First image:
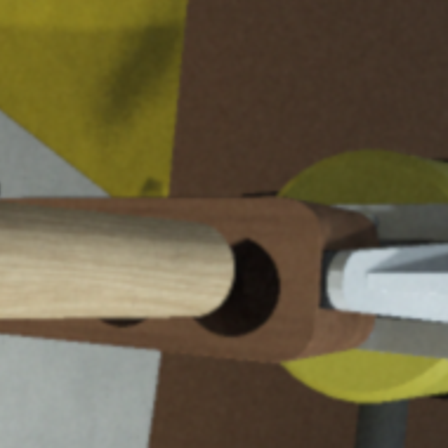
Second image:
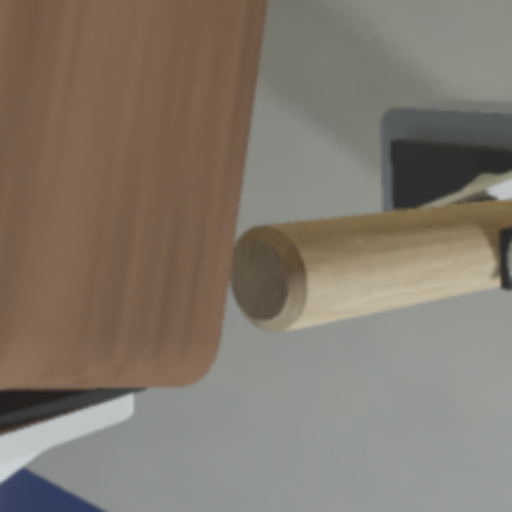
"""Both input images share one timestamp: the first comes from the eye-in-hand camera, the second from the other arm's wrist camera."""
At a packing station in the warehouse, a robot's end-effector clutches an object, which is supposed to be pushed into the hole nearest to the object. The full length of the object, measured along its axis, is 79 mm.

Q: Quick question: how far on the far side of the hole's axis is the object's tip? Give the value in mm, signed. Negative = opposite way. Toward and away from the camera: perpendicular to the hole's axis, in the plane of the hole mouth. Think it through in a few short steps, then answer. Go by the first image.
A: The first image: tip at [197, 269], hole at [229, 286]
The second image: tip at [258, 279], hole at [158, 244]
Let g be the gap along the axis, d the offset away from the first image's camera, and s the offset downward in the first image
s ≈ -3.1 mm
In the first image it looks 5.3 mm out along the axis: 0.38 g + 0.93 d + 0.02 s = 5.3
In the second image it looks 15.9 mm out along the axis: 0.75 g + 0.09 d + 0.66 s = 15.9
Solving: g = 24.4 mm, d = -4.2 mm
=> -4.2
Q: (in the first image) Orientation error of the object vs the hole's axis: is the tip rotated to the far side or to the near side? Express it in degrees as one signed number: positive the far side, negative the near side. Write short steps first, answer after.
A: If it were straight, the object would be seen about 24° from end-on
It's seen about 33° from end-on
Its back end leans 33 - 24 = 9° to the far side, so its tip points to the near side
=> -9
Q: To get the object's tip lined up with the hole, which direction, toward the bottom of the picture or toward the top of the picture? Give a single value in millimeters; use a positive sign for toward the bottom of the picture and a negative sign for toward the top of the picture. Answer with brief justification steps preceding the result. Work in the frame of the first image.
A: Tip at [197, 269], hole at [229, 286]
Gap along the axis ≈ 24.5 mm
Pushed straight in, it lands at [250, 270]
Its miss has a component of 15.6 px toward the top of the picture
Scale that way ≈ 5.07 px/mm
Offset = 15.6 / 5.07 = 3.1 mm
=> 3.1
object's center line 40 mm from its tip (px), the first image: [45, 262]
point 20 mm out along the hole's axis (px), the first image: [186, 286]
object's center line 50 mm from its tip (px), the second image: [441, 251]
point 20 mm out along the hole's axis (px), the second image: [257, 255]
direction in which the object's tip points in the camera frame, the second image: [-0.79, -0.04, -0.61]
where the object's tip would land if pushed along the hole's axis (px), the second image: [139, 269]
